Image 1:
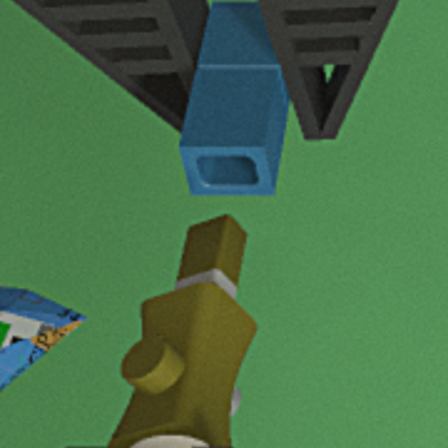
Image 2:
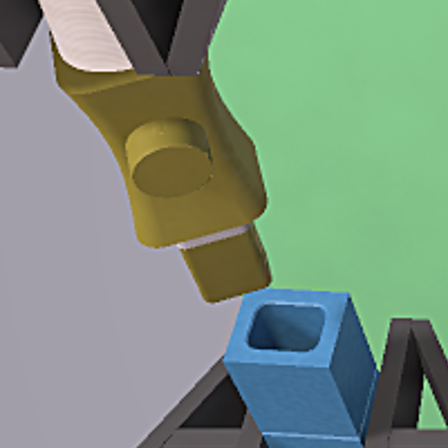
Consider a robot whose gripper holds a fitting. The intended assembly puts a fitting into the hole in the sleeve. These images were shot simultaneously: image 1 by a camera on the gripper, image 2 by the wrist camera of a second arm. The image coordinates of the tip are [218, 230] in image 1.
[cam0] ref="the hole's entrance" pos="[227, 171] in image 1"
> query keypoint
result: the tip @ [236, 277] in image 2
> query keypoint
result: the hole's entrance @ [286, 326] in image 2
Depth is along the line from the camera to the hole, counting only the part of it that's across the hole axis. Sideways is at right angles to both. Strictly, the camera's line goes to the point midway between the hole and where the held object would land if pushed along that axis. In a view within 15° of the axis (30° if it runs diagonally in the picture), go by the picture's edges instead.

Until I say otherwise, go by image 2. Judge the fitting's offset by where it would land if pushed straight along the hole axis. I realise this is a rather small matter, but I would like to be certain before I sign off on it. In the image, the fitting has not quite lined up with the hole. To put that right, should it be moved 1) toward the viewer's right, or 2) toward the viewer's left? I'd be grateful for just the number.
1
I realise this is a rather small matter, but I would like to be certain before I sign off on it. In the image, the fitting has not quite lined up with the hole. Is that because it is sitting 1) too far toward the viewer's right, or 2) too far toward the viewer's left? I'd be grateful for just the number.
2
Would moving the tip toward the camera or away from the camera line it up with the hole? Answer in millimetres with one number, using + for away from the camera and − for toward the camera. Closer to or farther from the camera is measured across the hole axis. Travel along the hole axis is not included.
1.2
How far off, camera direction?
1.2 mm too close to the camera.
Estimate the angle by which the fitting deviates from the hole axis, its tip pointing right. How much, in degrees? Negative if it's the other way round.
-1
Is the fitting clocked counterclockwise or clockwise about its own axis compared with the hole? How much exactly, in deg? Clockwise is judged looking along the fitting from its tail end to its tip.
counterclockwise, 25 deg
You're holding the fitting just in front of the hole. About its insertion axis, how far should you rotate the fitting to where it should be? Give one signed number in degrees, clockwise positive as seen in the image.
+25°
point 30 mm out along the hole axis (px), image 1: [181, 399]
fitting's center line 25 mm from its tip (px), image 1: [175, 435]
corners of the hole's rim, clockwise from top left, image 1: [194, 156], [252, 156], [258, 186], [202, 186]
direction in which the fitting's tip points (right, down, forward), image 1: [0.00, -0.77, 0.64]
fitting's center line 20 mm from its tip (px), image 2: [161, 108]
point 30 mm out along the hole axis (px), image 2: [181, 92]
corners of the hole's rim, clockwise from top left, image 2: [258, 302], [328, 306], [315, 351], [244, 347]
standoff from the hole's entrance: 10.4 mm
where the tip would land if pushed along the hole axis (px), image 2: [269, 347]
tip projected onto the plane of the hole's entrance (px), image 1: [232, 157]
